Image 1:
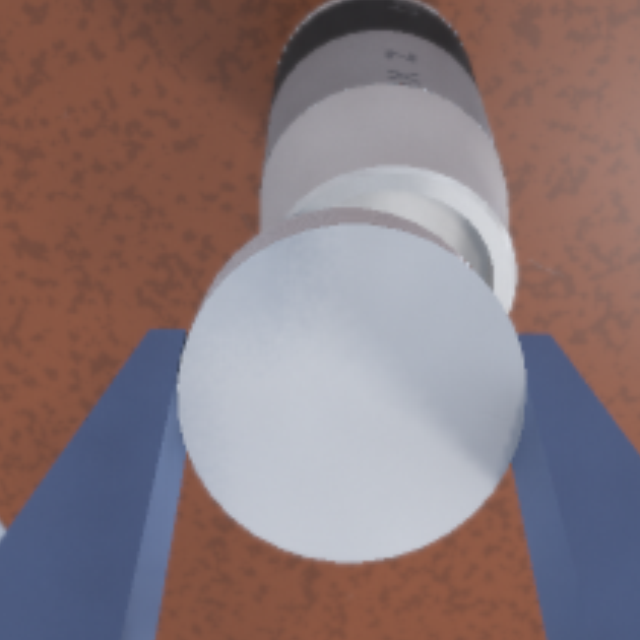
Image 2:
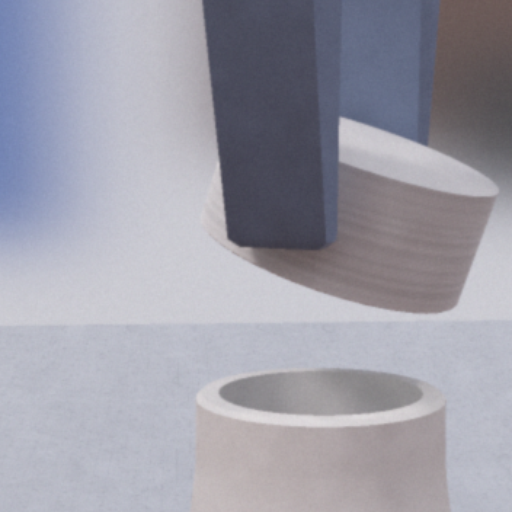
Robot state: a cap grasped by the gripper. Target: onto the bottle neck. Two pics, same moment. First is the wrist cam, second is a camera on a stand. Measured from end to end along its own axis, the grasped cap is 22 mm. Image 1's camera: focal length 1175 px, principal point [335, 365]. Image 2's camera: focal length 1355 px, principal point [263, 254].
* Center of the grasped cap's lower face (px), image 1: [346, 362]
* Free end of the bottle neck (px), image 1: [389, 286]
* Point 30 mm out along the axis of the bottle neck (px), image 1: [397, 380]
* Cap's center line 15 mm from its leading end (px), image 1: [350, 386]
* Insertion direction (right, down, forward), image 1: [0.00, -0.55, 0.84]
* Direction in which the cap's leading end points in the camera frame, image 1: [-0.03, -0.24, 0.97]
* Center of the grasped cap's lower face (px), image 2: [329, 257]
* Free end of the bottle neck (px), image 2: [320, 391]
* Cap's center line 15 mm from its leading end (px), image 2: [355, 181]
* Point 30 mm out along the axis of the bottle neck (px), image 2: [321, 226]
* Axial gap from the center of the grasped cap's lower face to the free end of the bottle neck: 23.5 mm
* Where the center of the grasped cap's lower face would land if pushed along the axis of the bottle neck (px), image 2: [328, 382]
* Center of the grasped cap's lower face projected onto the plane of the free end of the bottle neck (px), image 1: [345, 290]
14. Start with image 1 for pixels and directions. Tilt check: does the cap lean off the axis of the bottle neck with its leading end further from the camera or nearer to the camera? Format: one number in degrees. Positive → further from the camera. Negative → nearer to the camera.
19
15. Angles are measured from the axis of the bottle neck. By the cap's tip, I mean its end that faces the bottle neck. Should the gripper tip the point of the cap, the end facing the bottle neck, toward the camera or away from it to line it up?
Toward the camera
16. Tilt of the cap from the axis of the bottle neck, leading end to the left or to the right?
Left
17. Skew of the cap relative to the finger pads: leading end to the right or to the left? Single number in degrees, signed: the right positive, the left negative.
-1
